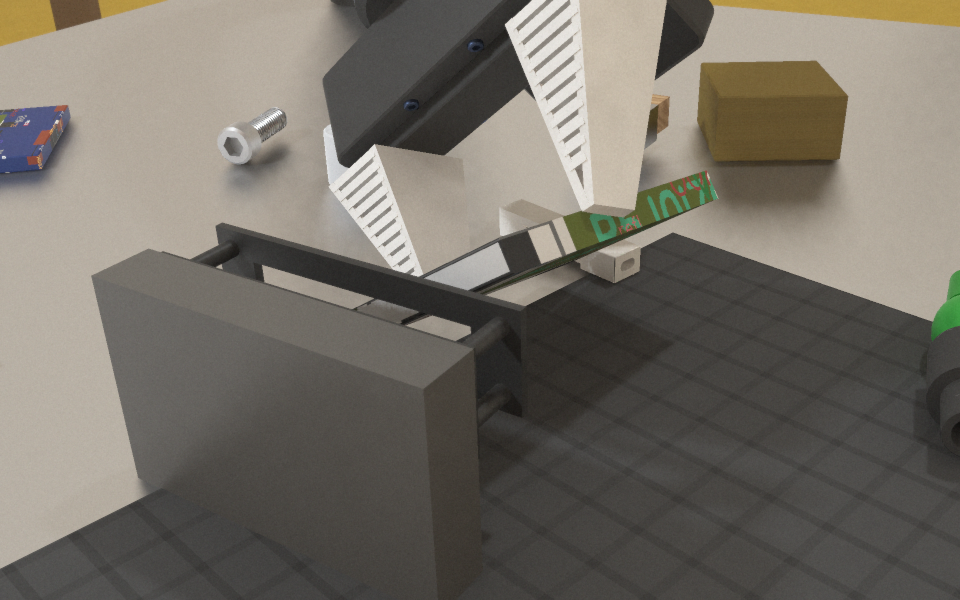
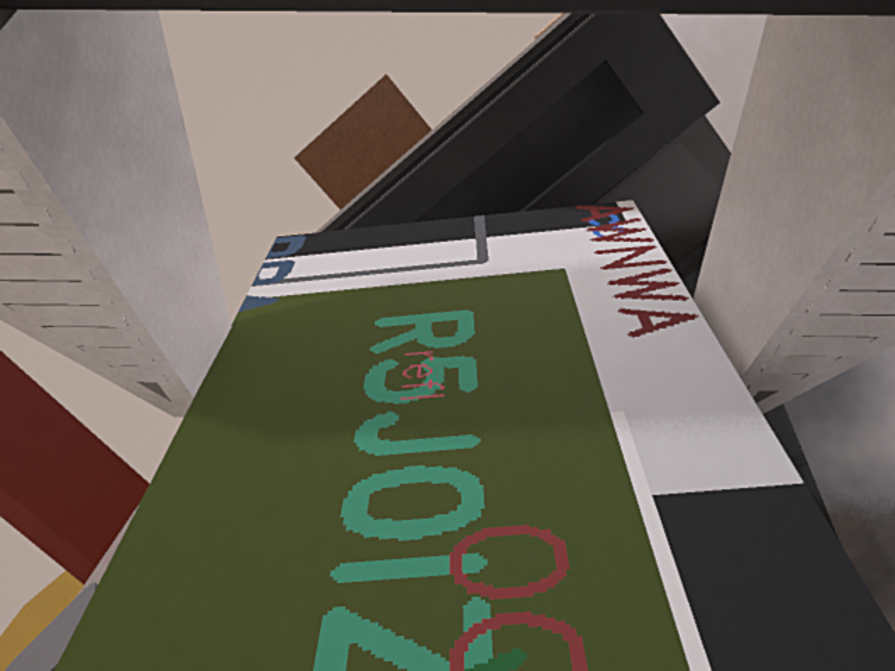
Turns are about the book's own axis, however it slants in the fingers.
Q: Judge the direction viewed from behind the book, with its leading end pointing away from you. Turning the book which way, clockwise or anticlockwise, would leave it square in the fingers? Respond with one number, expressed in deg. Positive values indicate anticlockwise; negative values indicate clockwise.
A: -7
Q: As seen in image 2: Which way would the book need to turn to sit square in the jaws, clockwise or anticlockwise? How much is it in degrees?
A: 7° clockwise
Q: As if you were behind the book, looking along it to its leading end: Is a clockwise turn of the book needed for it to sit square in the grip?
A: Yes
